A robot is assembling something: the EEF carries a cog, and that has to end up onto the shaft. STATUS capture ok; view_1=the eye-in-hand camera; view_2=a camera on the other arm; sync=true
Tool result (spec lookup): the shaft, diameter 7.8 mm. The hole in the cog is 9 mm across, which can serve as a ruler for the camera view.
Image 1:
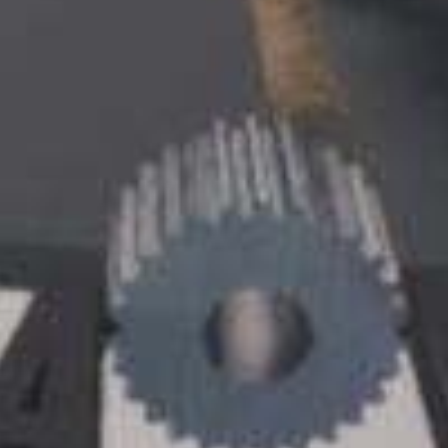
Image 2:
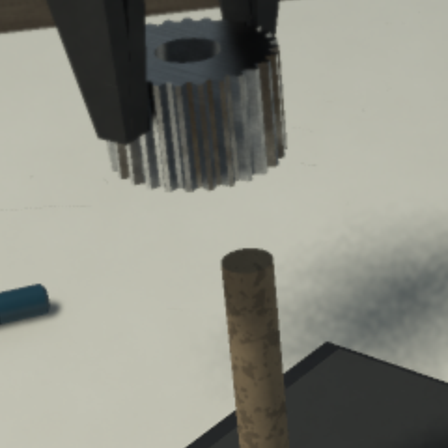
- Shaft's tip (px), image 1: [315, 138]
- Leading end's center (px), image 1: [246, 240]
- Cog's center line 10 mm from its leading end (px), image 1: [253, 300]
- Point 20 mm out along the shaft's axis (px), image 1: [337, 235]
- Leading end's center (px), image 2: [198, 152]
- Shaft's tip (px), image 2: [247, 260]
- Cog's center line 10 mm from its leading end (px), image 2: [191, 87]
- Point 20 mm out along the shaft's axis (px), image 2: [235, 139]
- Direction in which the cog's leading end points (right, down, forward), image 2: [0.00, 0.87, 0.49]
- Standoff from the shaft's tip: 21.5 mm
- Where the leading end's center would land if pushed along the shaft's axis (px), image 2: [212, 285]
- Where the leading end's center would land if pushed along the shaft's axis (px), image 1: [233, 135]
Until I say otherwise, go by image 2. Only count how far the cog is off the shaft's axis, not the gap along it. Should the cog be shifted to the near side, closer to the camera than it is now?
No
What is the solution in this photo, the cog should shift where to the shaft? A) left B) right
B
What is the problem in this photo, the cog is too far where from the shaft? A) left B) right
A
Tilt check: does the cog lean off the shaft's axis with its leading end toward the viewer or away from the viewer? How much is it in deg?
0 degrees
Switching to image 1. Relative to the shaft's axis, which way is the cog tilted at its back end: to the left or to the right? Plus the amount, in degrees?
0 degrees
